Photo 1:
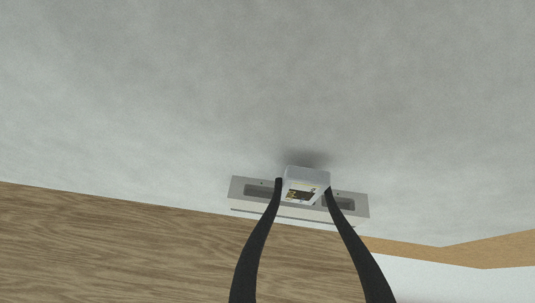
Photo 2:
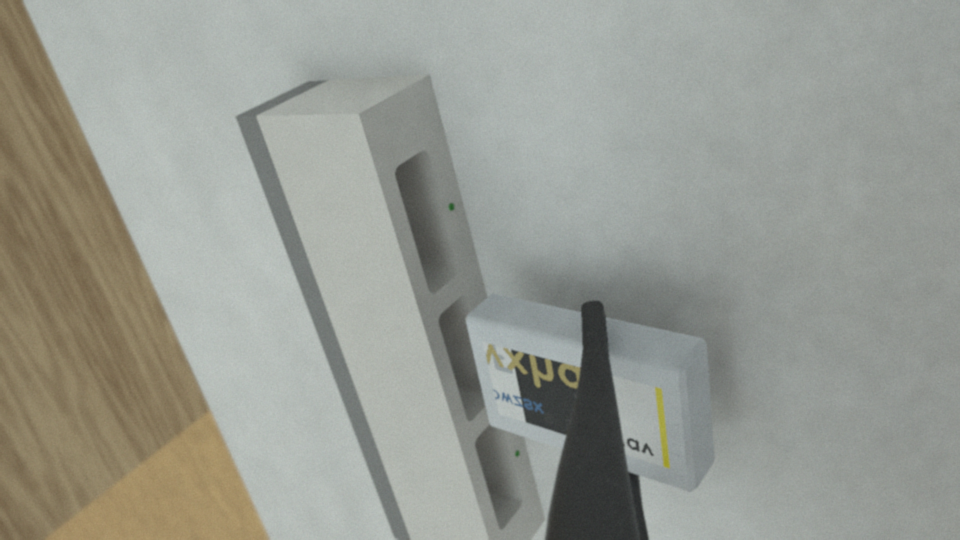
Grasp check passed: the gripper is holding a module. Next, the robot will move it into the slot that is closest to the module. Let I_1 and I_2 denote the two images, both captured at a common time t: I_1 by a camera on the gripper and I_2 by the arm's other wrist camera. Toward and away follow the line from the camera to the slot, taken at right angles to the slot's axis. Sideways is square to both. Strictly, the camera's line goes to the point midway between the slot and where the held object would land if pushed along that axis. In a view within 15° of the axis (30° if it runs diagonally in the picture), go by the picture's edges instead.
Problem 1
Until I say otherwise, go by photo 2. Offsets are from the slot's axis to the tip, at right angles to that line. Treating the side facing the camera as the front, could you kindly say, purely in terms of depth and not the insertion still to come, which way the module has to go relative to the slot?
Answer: Toward the back
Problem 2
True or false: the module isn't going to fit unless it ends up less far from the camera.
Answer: False
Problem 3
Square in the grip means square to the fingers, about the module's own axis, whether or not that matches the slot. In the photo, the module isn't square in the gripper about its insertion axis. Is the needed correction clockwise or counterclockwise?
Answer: Counterclockwise
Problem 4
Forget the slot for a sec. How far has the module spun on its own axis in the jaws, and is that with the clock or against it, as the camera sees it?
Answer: 2 degrees with the clock
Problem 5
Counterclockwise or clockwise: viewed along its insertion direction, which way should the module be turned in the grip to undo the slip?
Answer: It should be turned counterclockwise in the grip.
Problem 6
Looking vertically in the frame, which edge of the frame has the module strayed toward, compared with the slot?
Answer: The top edge
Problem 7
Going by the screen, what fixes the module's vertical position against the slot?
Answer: Bring it lower
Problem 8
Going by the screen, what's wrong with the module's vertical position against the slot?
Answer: It's high
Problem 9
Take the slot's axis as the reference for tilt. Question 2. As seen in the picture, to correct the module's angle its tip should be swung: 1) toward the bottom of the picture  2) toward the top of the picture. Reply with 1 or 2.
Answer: 1
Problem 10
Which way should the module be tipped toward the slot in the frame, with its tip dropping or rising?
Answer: dropping
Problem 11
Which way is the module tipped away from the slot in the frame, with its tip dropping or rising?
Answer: rising
